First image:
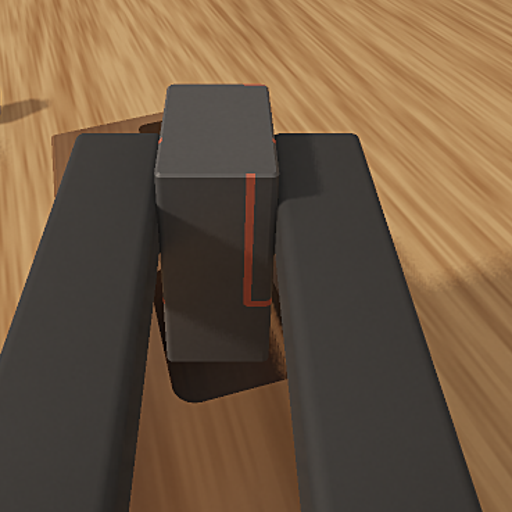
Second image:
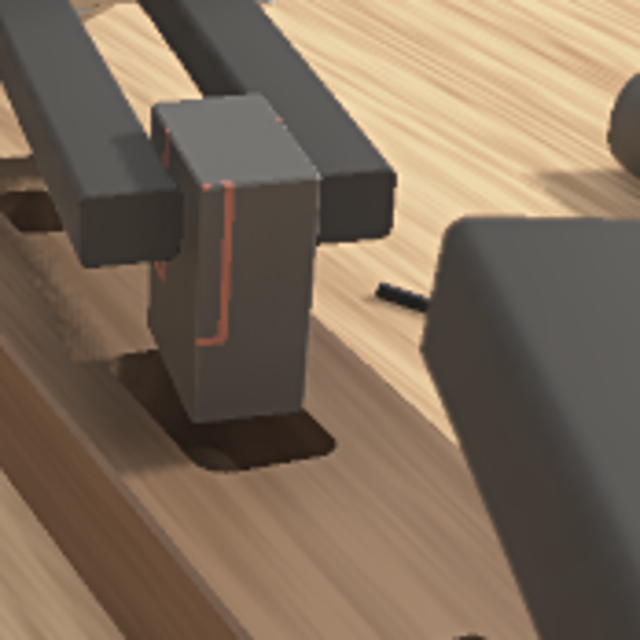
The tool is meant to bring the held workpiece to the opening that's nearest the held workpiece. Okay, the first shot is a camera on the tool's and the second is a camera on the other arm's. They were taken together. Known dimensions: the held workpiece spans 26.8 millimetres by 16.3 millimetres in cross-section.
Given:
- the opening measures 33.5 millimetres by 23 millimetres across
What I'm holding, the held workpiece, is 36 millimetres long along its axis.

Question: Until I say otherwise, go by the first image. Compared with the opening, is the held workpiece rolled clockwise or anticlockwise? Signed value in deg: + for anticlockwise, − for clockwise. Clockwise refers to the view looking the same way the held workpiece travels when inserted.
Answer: -13.3

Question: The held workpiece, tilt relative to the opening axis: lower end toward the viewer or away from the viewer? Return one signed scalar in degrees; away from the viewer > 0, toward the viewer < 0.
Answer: -1.0

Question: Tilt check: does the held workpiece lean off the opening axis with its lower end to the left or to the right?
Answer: left

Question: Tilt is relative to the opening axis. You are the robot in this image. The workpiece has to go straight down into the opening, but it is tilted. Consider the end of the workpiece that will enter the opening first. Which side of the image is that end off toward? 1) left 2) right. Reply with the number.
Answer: 1

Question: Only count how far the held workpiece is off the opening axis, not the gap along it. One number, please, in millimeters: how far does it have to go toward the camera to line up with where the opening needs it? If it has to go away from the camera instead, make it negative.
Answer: -1.4 mm

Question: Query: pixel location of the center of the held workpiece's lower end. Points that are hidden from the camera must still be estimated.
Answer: (218, 303)

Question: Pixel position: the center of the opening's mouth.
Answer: (221, 316)

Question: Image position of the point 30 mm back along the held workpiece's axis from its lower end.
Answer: (217, 160)

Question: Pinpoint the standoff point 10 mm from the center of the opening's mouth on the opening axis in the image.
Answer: (215, 277)

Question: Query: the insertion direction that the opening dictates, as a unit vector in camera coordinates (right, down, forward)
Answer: [0.11, 0.79, 0.60]

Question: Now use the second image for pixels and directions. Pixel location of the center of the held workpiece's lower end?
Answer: (223, 367)

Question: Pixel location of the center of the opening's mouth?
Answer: (220, 403)

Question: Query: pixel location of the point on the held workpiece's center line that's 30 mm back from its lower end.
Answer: (231, 179)

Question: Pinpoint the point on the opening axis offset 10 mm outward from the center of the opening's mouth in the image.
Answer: (230, 342)

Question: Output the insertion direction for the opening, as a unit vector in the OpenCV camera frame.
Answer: [-0.04, 0.86, 0.50]

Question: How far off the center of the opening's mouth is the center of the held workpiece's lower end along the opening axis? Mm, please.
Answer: 5.1 mm

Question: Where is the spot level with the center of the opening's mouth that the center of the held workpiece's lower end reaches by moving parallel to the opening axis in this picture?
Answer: (218, 398)

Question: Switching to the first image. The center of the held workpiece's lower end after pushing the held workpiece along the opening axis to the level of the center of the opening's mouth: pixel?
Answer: (221, 323)
